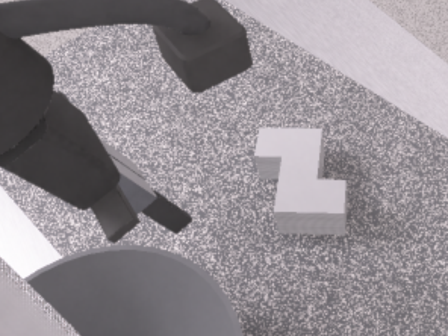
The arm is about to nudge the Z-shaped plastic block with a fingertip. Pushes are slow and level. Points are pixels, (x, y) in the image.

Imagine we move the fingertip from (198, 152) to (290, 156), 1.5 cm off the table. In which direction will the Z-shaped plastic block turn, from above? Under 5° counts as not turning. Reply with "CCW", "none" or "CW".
CW
